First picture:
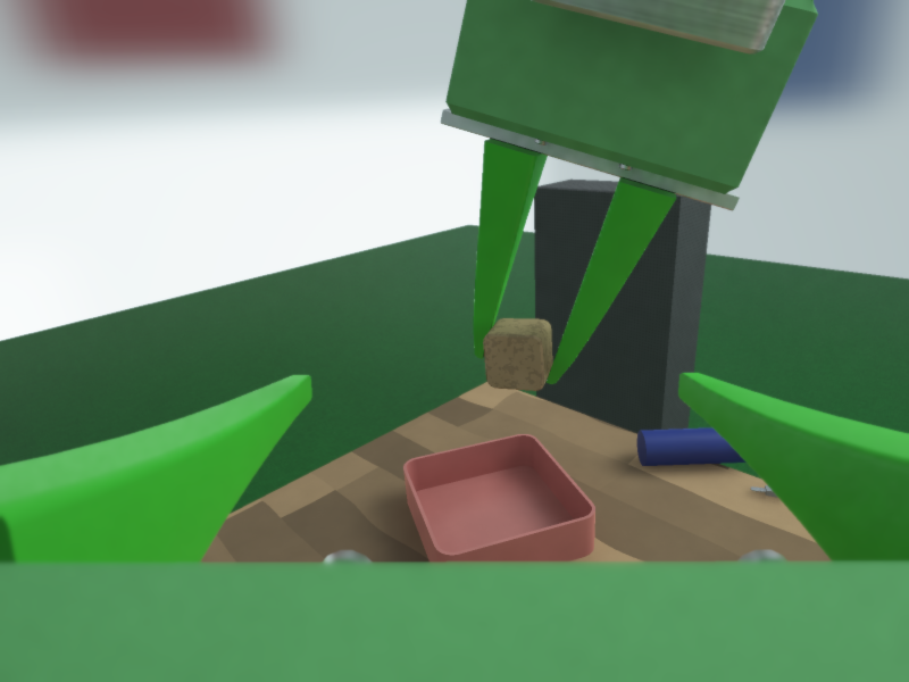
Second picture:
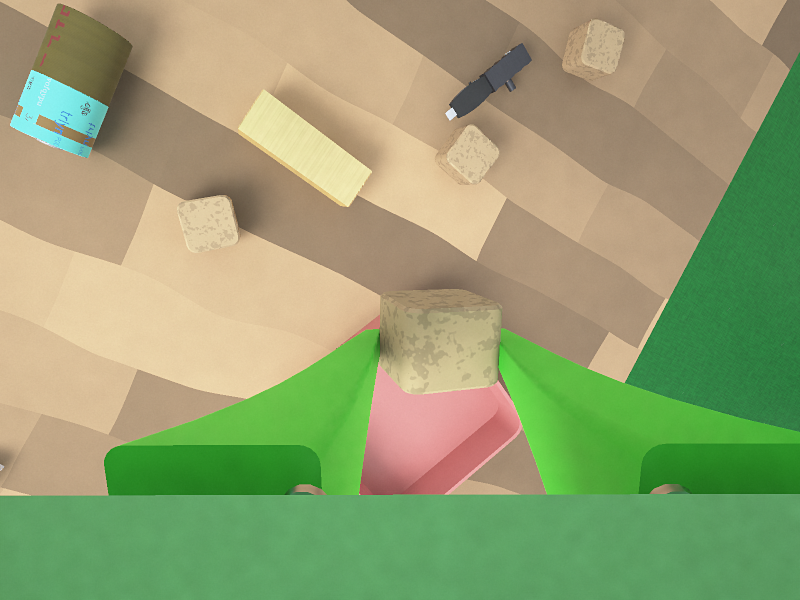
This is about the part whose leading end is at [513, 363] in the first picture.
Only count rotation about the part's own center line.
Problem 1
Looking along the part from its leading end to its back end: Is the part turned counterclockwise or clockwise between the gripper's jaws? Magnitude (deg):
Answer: 20° counterclockwise
